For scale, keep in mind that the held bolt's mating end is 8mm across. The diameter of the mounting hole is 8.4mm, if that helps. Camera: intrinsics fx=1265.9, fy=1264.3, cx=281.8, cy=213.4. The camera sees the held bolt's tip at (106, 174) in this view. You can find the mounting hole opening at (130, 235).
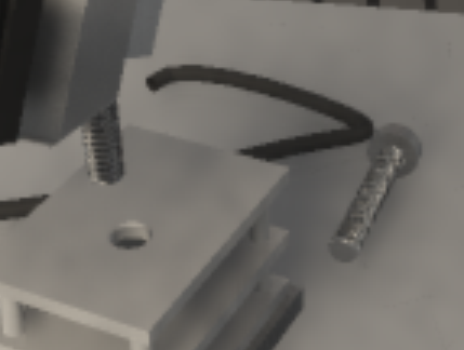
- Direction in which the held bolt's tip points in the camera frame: [0.00, 0.78, 0.63]
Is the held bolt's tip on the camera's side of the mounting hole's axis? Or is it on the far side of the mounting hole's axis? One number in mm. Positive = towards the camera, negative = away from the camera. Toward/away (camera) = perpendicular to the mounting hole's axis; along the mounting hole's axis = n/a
1
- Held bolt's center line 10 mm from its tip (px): (102, 136)
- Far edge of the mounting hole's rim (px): (128, 224)
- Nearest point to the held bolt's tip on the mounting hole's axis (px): (123, 170)
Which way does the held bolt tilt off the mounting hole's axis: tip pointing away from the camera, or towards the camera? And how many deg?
Away, 3 degrees
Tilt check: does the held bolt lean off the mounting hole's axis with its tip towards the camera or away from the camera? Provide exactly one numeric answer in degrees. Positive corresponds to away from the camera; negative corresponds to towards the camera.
3
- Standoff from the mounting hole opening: 17 mm
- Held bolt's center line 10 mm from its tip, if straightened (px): (102, 134)
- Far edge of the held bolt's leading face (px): (105, 164)
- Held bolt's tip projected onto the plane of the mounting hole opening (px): (113, 240)
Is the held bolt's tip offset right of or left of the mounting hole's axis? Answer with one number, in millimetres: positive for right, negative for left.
-4
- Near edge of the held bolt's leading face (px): (107, 185)
